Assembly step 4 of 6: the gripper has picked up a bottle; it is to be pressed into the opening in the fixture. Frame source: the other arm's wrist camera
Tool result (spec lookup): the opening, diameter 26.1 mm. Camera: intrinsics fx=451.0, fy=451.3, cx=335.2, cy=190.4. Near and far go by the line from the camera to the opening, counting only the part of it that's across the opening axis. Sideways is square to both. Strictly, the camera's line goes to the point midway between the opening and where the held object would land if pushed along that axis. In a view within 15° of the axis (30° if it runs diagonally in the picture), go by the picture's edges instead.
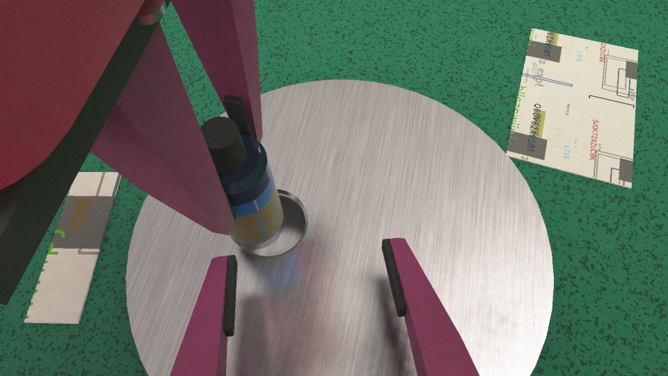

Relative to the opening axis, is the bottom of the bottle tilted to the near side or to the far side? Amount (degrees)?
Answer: 0 degrees
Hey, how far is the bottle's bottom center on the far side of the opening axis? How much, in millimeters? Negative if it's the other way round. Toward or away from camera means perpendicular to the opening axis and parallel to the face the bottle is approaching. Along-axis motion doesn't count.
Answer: -3
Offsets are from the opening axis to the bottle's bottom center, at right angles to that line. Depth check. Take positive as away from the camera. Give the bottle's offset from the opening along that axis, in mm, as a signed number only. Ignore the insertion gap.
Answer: -3
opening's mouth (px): (270, 222)
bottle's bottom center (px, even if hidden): (257, 225)
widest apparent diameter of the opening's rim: 70 px
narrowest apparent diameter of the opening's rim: 62 px
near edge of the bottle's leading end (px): (264, 244)
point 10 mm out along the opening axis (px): (266, 210)
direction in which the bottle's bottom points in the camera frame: [0.02, 0.48, 0.88]
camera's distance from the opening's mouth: 17.1 cm
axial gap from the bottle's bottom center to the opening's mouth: 7 mm
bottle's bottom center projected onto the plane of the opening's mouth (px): (260, 233)
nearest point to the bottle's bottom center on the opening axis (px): (267, 213)
